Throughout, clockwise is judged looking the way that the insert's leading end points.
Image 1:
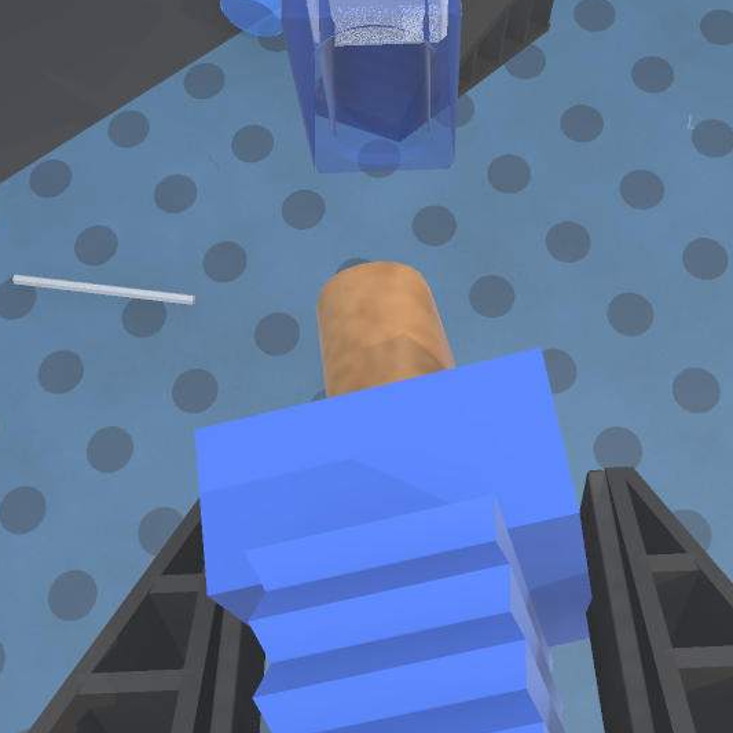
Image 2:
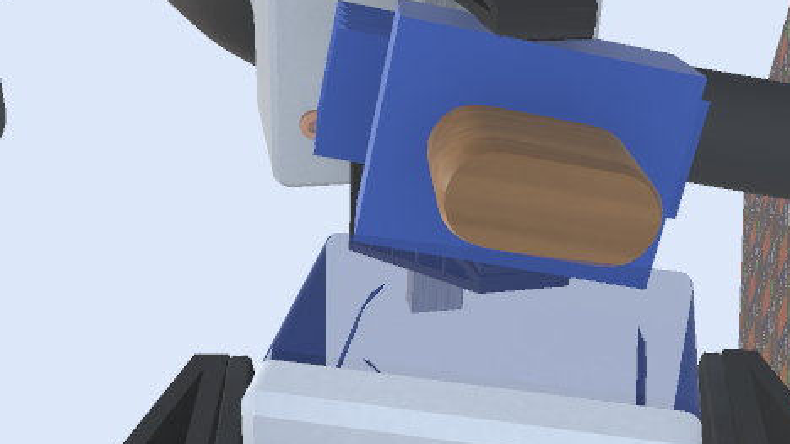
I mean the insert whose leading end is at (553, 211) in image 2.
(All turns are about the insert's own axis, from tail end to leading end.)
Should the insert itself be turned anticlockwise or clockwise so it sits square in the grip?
clockwise
